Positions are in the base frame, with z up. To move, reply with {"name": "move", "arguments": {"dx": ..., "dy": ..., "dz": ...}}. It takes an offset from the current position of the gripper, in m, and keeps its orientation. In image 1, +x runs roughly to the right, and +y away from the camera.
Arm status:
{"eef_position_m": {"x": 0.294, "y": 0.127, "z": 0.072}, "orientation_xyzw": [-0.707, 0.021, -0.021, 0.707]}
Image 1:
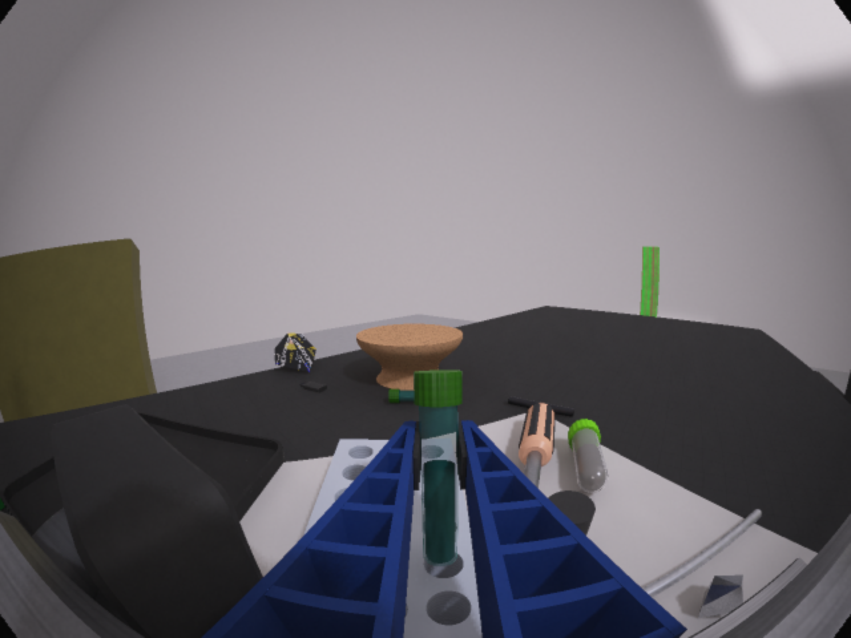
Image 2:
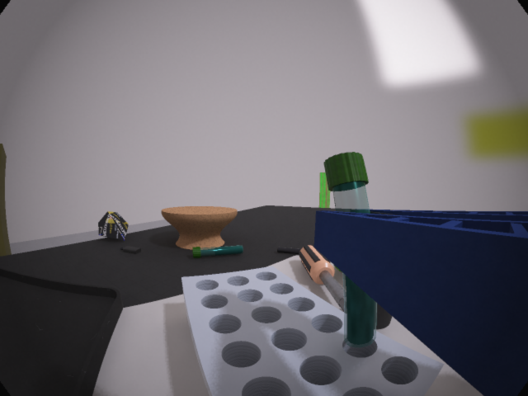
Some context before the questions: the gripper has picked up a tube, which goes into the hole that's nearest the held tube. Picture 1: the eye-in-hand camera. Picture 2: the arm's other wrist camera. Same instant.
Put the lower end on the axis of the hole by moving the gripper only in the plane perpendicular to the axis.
{"name": "move", "arguments": {"dx": 0.001, "dy": 0.000, "dz": 0.000}}
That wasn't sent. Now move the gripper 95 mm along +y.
{"name": "move", "arguments": {"dx": 0.000, "dy": 0.095, "dz": 0.000}}
